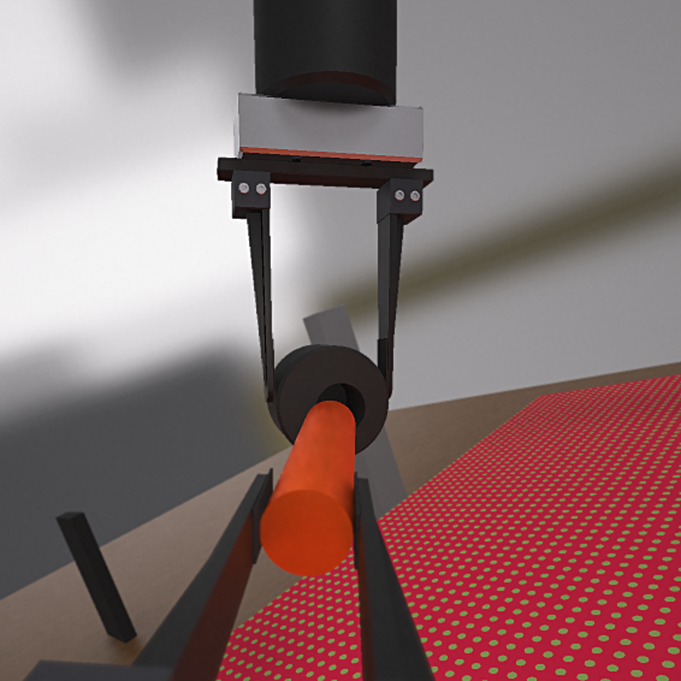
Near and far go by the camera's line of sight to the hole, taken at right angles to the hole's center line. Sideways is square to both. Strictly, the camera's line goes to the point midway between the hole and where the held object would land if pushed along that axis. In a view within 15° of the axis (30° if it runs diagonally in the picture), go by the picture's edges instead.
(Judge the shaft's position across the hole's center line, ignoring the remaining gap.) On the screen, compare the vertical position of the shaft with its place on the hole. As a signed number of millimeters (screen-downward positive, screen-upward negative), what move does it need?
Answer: -9.5 mm

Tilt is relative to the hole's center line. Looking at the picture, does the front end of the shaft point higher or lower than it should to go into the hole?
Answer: higher

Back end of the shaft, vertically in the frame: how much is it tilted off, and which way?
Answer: 12°, down

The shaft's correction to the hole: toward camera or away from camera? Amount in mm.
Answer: Away from camera, 6.8 mm.

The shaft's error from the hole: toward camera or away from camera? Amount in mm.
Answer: Toward camera, 6.8 mm.

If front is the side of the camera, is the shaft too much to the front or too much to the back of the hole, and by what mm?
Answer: Too much to the front, 6.8 mm.

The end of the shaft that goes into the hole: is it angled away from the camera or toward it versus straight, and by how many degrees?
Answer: Away from the camera, 12°

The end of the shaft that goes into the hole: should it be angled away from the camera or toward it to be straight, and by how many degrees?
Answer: Toward the camera, 12°
